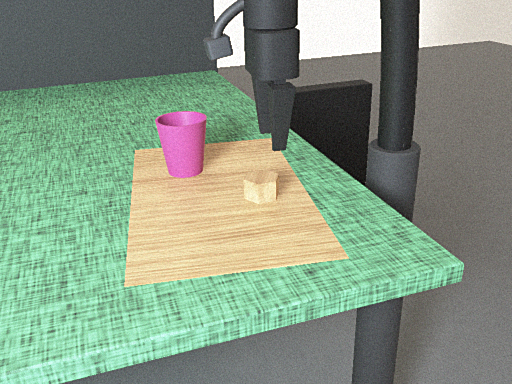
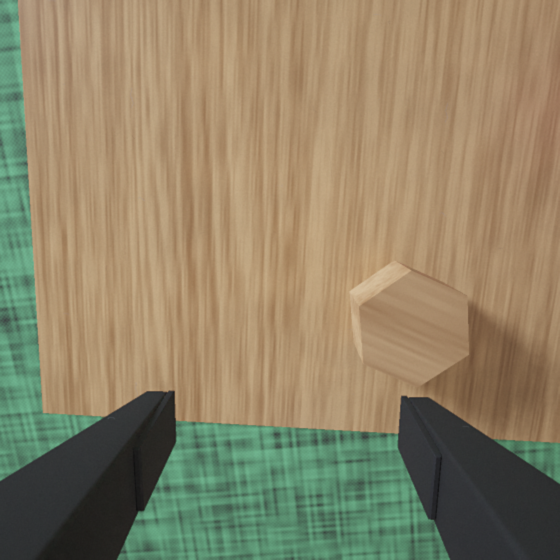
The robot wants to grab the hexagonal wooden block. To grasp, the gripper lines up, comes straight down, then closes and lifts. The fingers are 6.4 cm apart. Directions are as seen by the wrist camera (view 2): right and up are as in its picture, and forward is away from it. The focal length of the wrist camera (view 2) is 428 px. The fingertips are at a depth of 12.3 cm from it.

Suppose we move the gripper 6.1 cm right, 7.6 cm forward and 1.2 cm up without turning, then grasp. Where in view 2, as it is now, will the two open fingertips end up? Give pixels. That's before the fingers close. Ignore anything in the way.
(346, 337) and (485, 340)

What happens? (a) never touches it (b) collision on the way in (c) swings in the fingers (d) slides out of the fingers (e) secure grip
e

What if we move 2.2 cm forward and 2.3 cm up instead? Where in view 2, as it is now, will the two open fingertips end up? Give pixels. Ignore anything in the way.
(191, 326) and (380, 330)

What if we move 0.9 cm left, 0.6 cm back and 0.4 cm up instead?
(138, 407) and (372, 413)

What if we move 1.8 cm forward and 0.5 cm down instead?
(189, 413) and (383, 418)

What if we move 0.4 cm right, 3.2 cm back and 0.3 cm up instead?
(156, 448) and (456, 456)

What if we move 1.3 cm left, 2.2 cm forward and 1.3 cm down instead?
(153, 434) and (341, 439)

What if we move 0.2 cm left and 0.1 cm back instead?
(169, 416) and (393, 421)

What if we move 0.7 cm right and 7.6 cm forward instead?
(231, 364) and (369, 367)
